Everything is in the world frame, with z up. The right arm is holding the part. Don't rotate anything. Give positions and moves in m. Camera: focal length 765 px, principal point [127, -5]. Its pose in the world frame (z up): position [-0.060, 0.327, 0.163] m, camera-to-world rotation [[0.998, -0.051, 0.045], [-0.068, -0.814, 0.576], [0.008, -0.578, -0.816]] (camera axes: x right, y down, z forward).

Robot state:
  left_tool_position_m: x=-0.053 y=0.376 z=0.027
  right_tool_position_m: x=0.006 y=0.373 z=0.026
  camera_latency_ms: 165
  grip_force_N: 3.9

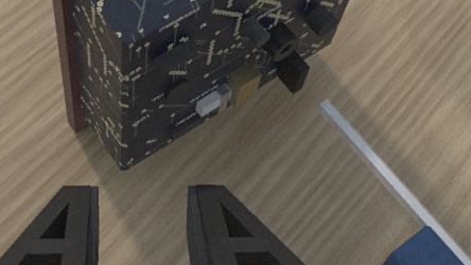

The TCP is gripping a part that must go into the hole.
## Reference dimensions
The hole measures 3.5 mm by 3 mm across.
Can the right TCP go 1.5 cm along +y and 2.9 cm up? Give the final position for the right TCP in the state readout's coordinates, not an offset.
x=0.006 y=0.388 z=0.055
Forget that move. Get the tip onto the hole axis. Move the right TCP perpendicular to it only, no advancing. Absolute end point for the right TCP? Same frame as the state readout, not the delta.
x=0.007 y=0.374 z=0.027
